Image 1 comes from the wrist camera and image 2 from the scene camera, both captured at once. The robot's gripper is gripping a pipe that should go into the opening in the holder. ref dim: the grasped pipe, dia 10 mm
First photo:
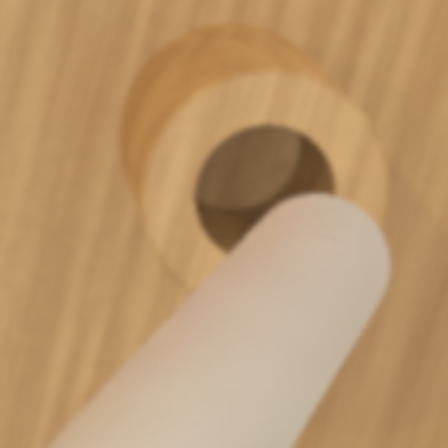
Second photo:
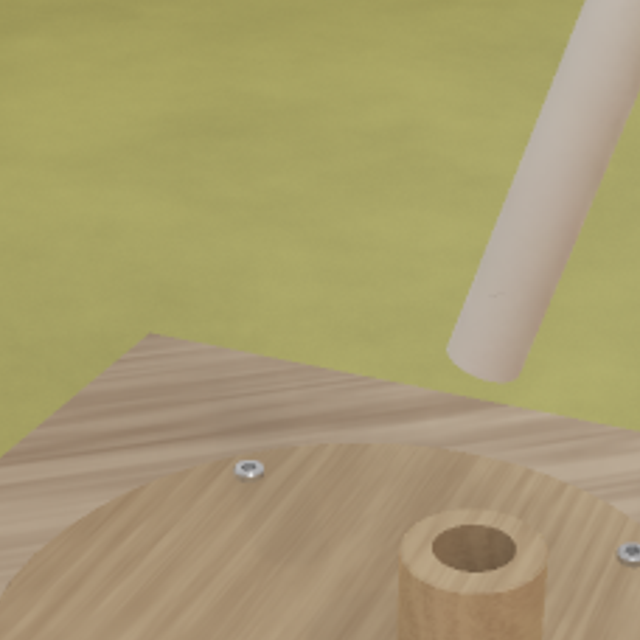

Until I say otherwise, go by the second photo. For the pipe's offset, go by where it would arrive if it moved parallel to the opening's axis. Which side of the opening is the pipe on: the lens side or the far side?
the lens side
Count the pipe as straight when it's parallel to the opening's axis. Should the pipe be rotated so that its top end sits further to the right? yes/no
no
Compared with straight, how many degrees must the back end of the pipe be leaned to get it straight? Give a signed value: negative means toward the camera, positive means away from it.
+2°
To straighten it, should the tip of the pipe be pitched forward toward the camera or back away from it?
The tip should be pitched forward toward the camera.
